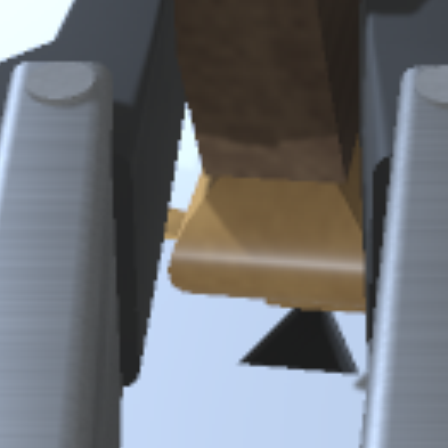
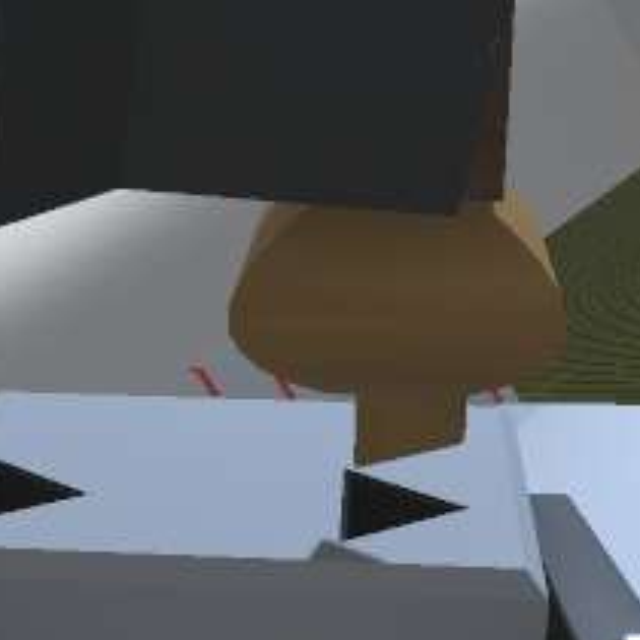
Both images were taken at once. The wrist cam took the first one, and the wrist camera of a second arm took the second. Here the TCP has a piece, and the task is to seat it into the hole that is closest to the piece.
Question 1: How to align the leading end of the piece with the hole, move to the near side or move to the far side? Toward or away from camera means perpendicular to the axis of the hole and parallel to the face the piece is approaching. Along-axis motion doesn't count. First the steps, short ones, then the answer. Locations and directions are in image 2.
Image 2: tip at (392, 442), hole at (384, 504)
Image 1: tip at (322, 286), hole at (305, 338)
Let g be the gap along the axis, d the offset away from image 2's camera, and s the offset to the right in image 2
s ≈ 0.5 mm
In image 2 it looks 5.2 mm out along the axis: 0.86 g + 0.5 d = 5.2
In image 1 it looks 2.6 mm across the axis (right is positive): -0.94 d + 0.35 s = 2.6
Solving: g = 7.5 mm, d = -2.6 mm
Answer: far side
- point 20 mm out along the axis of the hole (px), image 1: (281, 199)
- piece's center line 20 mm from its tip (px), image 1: (296, 140)
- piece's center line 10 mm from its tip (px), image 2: (395, 330)
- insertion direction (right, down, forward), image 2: [0.01, 0.92, 0.39]
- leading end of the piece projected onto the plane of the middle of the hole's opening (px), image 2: (389, 520)
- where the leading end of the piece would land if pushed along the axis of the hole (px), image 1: (330, 337)

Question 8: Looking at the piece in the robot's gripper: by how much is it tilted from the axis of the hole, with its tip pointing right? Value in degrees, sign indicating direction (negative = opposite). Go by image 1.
1
